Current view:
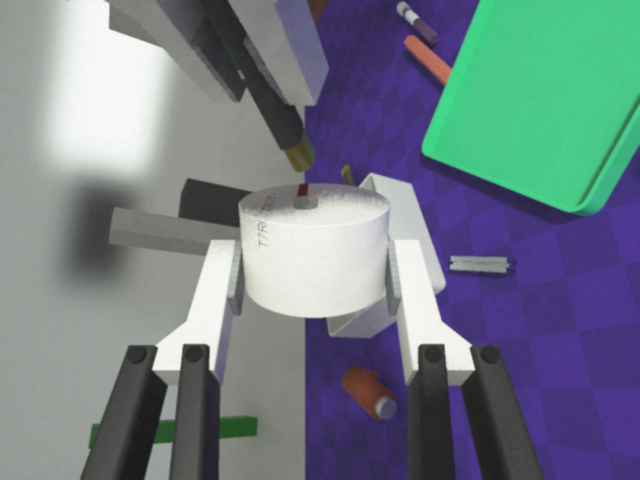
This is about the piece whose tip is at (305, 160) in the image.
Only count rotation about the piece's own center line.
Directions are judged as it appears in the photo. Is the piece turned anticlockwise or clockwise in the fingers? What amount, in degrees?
Anticlockwise, 25°
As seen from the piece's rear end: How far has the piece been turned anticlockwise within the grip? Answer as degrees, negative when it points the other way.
25
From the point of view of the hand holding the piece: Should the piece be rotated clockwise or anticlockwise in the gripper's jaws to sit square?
Clockwise
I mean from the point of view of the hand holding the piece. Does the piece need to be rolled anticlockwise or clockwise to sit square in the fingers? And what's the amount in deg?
Clockwise, 25°
